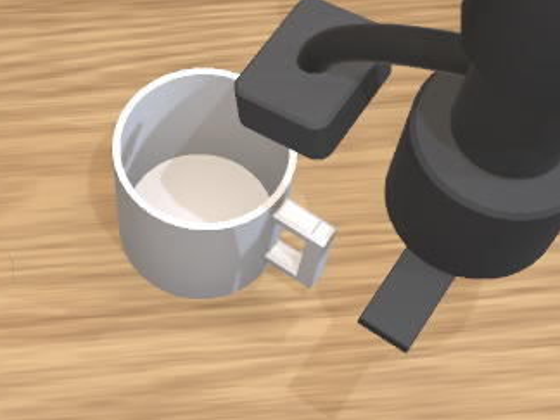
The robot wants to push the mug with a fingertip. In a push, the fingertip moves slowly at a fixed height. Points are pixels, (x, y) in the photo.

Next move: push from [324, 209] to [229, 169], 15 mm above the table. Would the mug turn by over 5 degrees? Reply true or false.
true
